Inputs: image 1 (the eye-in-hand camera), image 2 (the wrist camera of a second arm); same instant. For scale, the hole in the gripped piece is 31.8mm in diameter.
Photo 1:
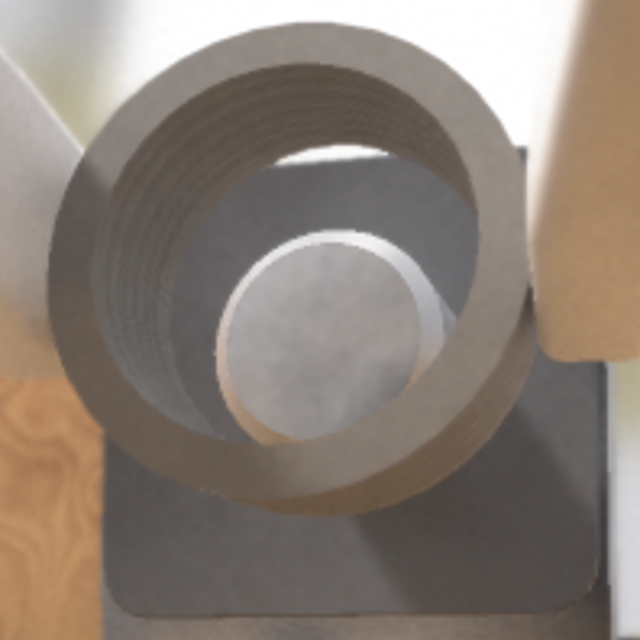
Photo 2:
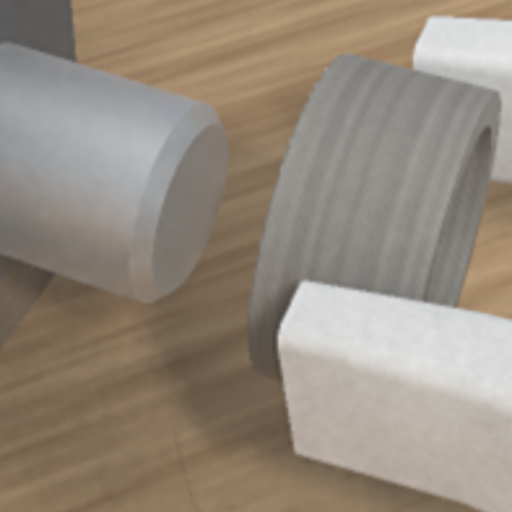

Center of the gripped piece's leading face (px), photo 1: [328, 304]
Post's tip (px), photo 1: [321, 339]
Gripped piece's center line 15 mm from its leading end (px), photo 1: [289, 258]
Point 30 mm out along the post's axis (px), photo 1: [217, 259]
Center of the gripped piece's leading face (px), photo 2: [305, 215]
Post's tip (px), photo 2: [191, 208]
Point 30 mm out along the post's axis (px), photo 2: [424, 285]
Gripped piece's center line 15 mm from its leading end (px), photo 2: [424, 247]
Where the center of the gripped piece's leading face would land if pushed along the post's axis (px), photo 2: [207, 183]
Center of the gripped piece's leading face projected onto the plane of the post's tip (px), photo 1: [363, 335]

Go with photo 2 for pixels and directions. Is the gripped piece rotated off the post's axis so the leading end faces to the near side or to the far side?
Near side

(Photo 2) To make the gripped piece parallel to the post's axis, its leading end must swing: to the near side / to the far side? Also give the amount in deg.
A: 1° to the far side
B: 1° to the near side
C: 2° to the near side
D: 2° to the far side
D

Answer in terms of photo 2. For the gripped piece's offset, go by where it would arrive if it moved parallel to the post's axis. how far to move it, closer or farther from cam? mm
closer, 3 mm

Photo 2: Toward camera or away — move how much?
3 mm toward the camera.

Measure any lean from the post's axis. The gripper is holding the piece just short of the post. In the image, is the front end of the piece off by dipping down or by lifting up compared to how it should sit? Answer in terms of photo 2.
down

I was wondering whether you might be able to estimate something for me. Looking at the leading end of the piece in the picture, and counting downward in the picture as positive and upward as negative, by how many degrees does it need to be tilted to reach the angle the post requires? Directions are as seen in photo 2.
-2°

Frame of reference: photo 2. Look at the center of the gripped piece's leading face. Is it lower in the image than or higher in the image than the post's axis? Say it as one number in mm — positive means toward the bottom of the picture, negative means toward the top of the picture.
-4
